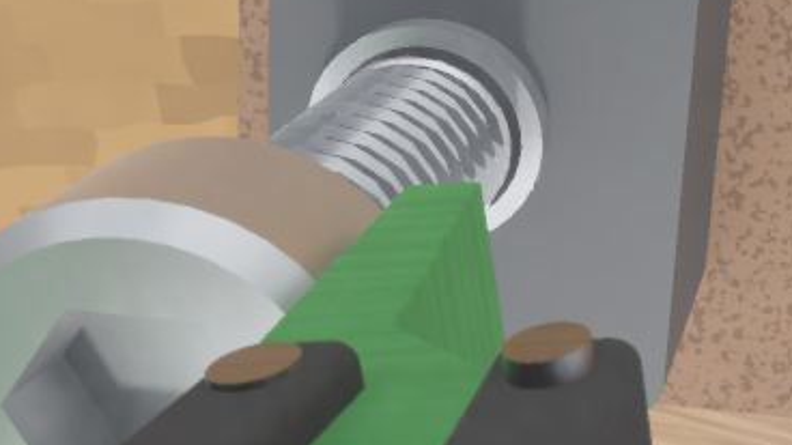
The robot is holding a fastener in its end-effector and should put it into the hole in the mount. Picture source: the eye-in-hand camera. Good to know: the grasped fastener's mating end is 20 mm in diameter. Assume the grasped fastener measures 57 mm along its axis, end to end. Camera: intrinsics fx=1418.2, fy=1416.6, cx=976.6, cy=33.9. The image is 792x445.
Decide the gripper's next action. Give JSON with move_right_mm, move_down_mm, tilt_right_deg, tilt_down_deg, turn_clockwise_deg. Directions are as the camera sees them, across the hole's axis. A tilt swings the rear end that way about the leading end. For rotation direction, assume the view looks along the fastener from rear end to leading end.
{"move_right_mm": -0.1, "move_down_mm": 0.0, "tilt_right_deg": 0, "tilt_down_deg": 0, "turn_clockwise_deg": 0}
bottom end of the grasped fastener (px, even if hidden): (422, 141)
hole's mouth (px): (425, 137)
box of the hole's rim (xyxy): [328, 46, 521, 225]
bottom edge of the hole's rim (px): (434, 225)
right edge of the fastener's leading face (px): (507, 140)
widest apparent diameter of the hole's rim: 197 px
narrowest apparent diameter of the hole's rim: 175 px
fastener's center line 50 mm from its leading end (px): (190, 366)
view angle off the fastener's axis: 27 deg
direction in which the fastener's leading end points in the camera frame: [-0.03, -0.26, 0.96]
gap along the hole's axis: 1.2 mm
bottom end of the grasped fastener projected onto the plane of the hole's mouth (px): (426, 137)
